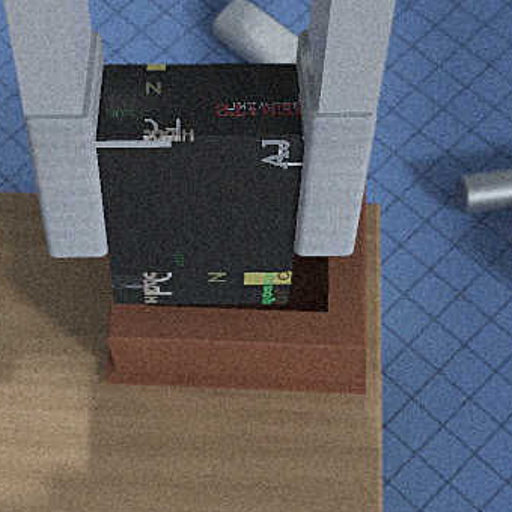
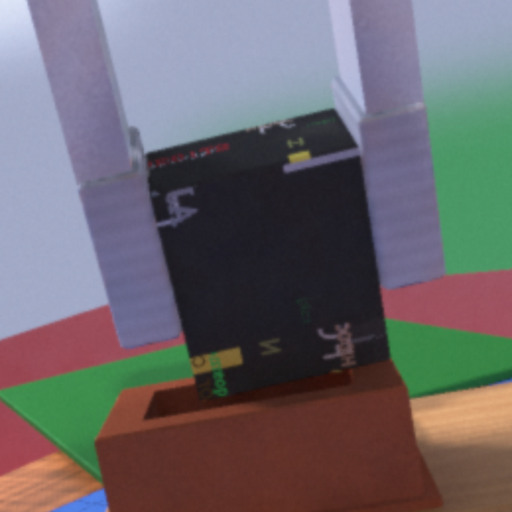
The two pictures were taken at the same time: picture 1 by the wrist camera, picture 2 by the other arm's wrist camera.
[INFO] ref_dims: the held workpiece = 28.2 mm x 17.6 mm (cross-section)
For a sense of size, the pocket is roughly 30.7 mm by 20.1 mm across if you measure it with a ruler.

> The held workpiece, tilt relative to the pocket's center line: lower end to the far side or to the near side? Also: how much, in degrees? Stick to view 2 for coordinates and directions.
Far side, 18°
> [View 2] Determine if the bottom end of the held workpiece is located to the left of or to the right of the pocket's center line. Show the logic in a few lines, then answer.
Lower end at [286, 354], pocket at [249, 387]
Gap along the axis ≈ 3.2 mm
Pushed straight in, it lands at [290, 374]
Its miss has a component of 43.1 px right
Scale that way ≈ 6.67 px/mm
Offset = 43.1 / 6.67 = 6.5 mm
=> Right
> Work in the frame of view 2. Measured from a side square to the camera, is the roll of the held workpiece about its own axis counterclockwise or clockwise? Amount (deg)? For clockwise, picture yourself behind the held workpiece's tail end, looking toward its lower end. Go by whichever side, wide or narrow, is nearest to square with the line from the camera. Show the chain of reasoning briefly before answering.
Across its lower end, its midline runs from [198, 374] to [375, 334]
Square to the camera, that would run from [198, 372] to [376, 336]
So it's rolled about 3° counterclockwise
=> Counterclockwise, 3°
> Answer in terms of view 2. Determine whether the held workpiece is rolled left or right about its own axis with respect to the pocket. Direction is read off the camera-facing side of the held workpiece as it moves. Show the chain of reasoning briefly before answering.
Across its lower end, its midline runs from [198, 374] to [375, 334]
Matched to the pocket, that would run from [198, 371] to [377, 337]
So it's rolled about 4° right
=> Right
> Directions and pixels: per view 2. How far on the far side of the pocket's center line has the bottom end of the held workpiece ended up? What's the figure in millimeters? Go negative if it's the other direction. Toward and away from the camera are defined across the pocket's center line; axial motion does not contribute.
3.9
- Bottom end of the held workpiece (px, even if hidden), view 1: [200, 267]
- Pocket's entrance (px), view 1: [239, 255]
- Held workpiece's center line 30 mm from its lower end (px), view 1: [200, 117]
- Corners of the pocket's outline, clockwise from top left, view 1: [155, 202], [329, 207], [328, 312], [146, 305]
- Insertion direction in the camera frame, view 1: [0.04, 0.33, 0.94]
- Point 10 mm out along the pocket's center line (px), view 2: [236, 322]
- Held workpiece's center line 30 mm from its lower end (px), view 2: [250, 169]
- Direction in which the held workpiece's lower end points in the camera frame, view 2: [0.23, 0.85, 0.48]
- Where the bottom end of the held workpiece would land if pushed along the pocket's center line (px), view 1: [201, 275]
